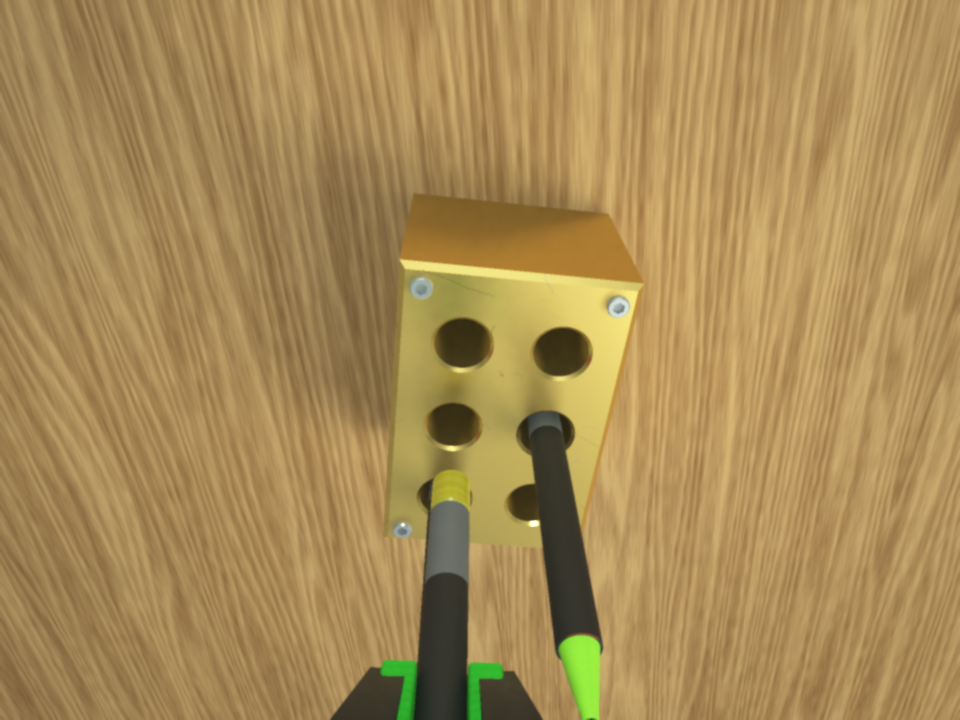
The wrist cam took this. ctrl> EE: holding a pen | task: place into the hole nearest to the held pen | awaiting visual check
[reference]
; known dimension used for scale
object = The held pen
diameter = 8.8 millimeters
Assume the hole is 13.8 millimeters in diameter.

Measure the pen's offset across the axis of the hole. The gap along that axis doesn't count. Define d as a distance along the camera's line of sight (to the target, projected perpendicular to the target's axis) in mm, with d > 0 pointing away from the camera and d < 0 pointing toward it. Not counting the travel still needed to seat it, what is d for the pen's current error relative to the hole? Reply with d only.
1.8
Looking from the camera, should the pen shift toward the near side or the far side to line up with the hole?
Near side
